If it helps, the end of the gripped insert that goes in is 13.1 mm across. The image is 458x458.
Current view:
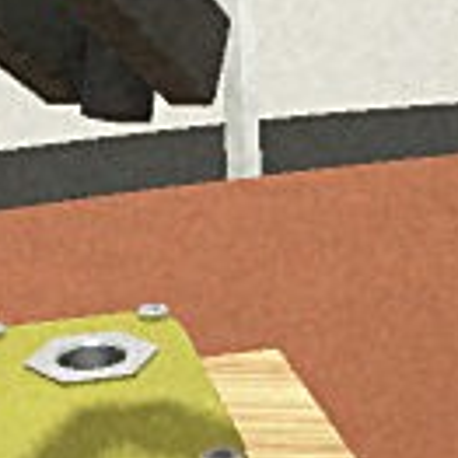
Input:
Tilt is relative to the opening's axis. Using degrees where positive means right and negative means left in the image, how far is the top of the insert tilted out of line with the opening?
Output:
11°
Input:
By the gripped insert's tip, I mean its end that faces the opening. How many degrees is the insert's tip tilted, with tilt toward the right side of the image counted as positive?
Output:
-11°
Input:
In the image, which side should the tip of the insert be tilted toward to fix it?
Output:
Right
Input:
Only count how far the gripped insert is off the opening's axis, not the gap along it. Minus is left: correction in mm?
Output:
-8.4 mm
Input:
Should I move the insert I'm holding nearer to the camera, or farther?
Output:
I should move it farther.
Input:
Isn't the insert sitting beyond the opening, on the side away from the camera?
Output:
No
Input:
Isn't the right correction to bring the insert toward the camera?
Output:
No
